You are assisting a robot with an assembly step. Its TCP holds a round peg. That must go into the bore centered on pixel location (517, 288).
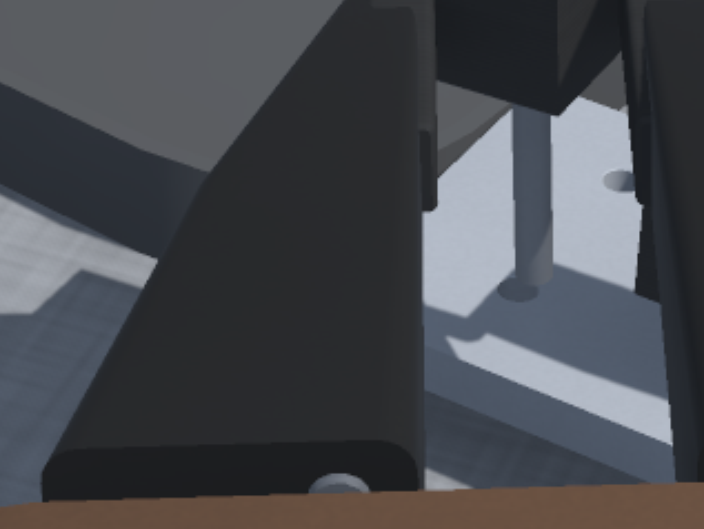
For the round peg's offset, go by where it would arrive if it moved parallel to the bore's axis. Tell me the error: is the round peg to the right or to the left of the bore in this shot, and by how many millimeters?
To the right, 2 millimeters
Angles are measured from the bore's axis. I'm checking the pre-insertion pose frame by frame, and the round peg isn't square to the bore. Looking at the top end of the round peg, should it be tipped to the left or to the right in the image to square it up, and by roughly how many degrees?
To the right, about 5°
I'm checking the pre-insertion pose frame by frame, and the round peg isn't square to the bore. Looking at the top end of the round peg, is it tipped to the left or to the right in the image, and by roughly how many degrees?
To the left, about 5°
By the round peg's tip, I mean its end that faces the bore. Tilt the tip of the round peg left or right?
Left
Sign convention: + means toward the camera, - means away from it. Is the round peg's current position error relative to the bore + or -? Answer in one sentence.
The error is +.
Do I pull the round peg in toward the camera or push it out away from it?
Push it out away from the camera, 11 mm.
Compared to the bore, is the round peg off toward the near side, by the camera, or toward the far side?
Toward the near side, 11 mm.
